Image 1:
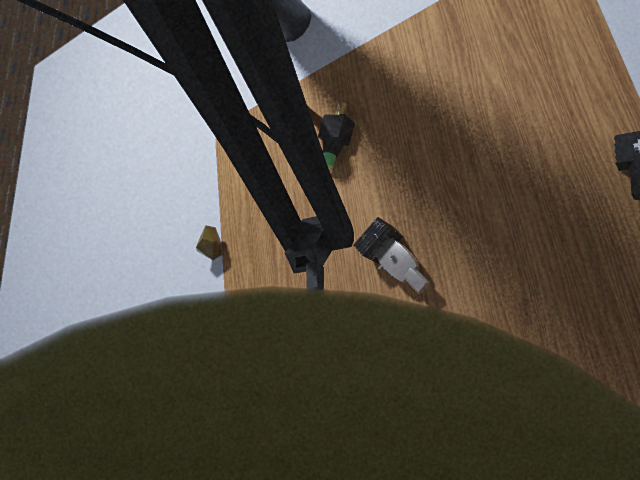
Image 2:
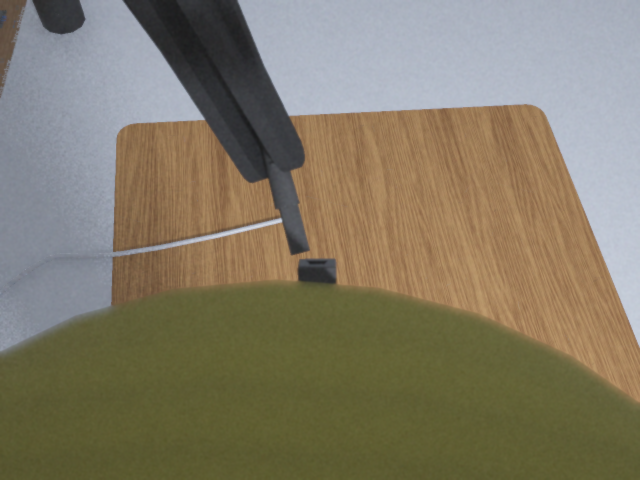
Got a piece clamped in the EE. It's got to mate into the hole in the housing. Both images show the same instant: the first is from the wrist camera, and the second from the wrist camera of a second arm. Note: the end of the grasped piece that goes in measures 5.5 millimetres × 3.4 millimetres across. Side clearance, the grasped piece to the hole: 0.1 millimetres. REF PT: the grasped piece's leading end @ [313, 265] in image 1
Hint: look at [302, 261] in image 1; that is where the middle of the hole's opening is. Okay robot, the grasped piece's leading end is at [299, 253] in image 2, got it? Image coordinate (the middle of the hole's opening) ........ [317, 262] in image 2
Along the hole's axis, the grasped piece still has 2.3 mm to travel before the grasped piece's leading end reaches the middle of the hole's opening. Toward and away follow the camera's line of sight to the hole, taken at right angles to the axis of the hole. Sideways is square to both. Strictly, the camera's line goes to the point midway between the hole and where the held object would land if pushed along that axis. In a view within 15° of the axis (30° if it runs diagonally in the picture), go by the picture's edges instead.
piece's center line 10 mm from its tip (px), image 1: [313, 287]
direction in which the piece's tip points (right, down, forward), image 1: [-0.01, -0.62, 0.78]
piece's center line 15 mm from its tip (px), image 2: [285, 200]
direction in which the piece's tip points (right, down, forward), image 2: [0.25, 0.97, -0.01]
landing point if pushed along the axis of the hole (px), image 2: [299, 261]
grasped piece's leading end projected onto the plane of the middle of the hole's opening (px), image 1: [316, 261]

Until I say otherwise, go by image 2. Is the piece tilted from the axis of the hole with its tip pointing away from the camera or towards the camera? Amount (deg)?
16° towards

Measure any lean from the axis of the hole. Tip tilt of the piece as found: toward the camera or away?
As found, the tip is tilted 16° toward the camera.

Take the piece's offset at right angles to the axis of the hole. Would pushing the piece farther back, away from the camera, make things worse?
Yes

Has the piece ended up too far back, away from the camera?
Yes

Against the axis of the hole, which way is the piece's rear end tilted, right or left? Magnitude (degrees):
14° left

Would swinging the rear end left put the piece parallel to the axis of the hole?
no

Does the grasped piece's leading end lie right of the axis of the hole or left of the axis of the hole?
left

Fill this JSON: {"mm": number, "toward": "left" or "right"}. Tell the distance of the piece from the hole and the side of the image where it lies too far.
{"mm": 4.8, "toward": "left"}

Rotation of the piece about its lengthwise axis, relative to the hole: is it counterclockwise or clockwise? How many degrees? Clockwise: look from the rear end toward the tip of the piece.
3° clockwise
